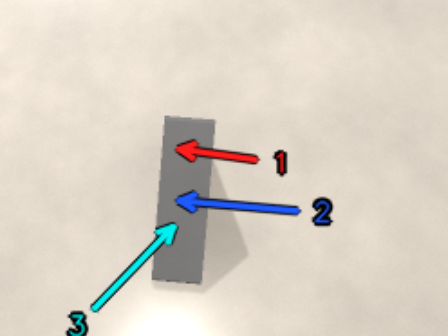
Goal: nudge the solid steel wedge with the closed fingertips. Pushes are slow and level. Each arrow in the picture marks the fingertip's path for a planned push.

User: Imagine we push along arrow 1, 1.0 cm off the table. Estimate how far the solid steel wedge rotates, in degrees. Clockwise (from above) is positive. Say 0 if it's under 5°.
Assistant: -48
